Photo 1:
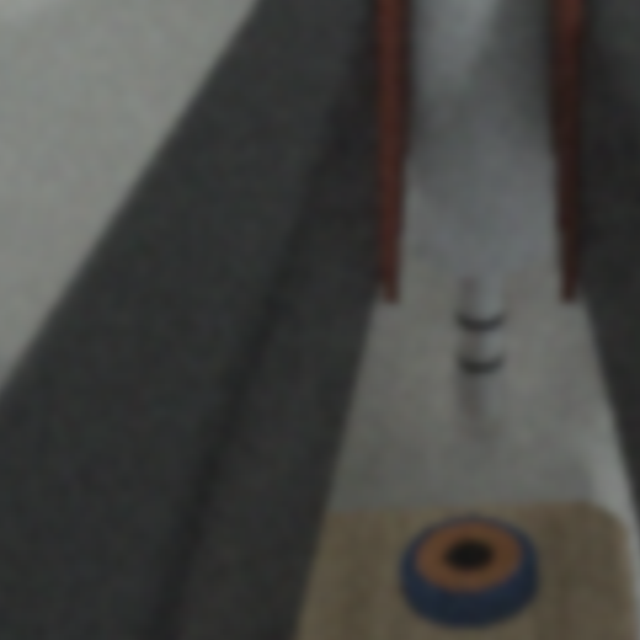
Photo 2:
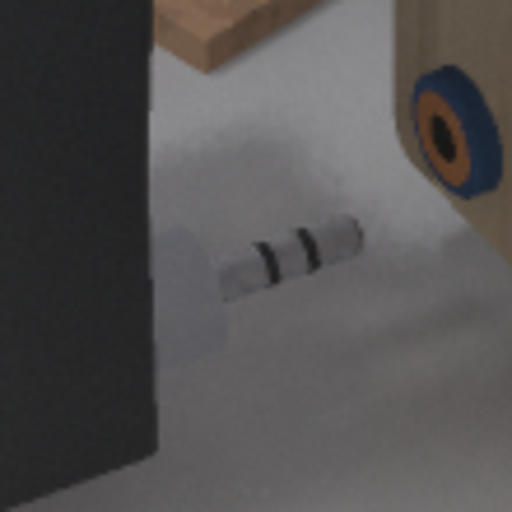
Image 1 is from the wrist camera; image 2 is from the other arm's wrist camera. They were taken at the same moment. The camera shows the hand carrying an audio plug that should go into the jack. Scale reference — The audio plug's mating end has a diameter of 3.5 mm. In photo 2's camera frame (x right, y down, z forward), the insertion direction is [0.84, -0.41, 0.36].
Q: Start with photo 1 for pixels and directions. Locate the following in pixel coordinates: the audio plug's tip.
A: [479, 411]
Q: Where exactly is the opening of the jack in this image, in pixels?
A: [468, 555]
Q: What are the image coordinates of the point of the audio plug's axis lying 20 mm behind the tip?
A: [479, 169]
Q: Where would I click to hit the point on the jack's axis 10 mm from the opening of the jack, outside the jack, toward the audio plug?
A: [461, 434]
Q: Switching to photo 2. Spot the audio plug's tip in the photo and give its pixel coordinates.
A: [356, 232]
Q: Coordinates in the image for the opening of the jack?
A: [443, 138]
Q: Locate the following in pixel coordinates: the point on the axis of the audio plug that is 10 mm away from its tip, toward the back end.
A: [243, 272]
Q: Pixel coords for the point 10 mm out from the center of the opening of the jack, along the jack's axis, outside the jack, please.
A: [333, 181]
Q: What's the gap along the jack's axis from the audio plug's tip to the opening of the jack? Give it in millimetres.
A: 7.3 mm
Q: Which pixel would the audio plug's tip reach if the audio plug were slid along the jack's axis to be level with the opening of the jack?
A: [435, 201]
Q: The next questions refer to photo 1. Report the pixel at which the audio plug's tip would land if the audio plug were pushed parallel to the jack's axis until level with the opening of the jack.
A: [484, 496]
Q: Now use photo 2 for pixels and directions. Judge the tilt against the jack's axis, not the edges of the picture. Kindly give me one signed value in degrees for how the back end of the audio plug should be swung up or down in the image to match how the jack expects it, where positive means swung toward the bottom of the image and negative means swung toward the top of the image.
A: +2°
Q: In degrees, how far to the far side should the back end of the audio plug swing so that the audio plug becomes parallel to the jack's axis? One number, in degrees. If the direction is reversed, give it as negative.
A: -2
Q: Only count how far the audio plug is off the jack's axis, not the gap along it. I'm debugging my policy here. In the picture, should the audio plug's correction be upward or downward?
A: Upward
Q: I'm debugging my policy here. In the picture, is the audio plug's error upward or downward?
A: Downward
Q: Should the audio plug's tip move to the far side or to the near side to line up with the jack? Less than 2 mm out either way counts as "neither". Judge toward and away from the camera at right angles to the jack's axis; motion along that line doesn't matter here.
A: near side
